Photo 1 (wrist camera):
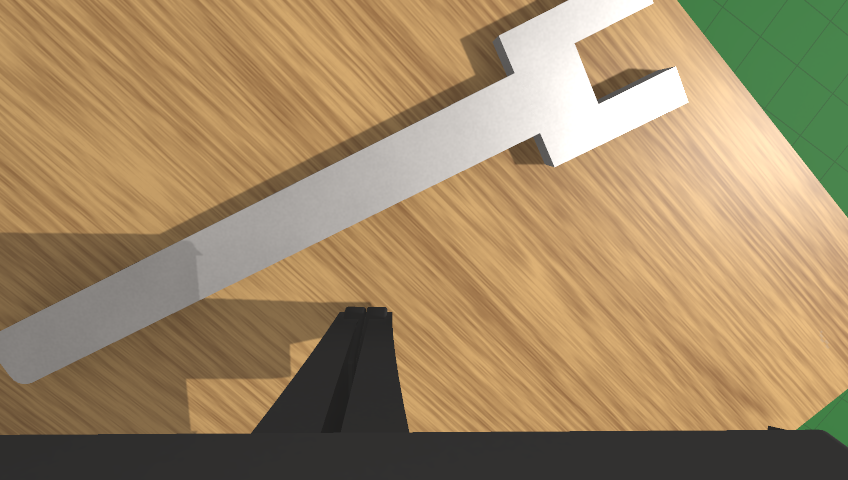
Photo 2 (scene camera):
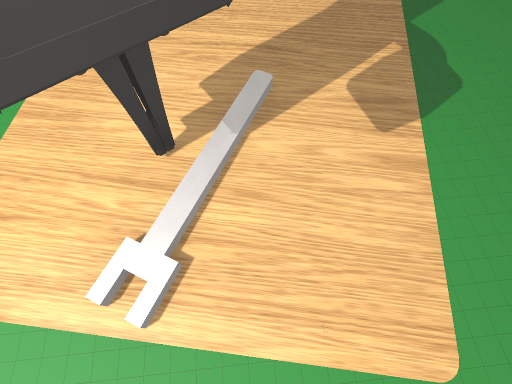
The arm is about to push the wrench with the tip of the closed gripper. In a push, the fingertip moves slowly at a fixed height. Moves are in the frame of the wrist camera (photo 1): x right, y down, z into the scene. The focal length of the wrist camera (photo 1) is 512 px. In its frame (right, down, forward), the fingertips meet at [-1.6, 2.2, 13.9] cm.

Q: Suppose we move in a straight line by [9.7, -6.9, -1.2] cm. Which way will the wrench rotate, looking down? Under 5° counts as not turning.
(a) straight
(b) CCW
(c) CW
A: a
